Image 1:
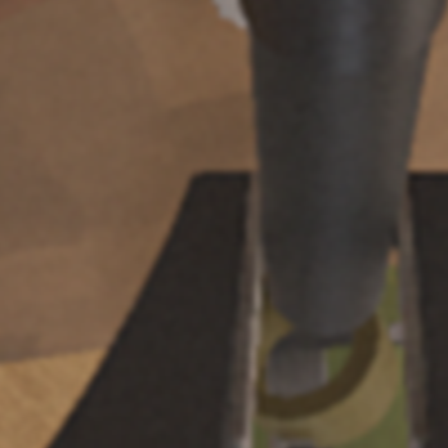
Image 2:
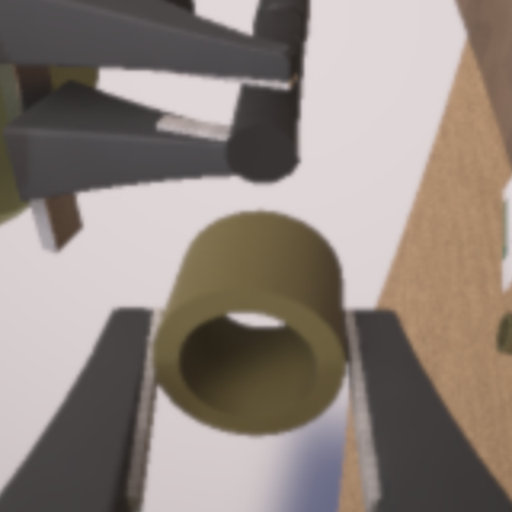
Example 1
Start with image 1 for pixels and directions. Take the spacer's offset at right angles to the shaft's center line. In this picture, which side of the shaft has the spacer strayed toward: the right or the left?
It has strayed toward the left.

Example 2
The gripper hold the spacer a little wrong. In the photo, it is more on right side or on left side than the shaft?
Left side

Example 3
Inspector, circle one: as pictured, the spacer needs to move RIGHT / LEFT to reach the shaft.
Right

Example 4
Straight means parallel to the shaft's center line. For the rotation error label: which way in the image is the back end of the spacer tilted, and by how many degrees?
Right, 12°

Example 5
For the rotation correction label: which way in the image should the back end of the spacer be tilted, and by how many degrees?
Left, 12°

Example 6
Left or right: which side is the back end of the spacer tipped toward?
Right

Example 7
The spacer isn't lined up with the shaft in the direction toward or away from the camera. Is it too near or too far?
Too far
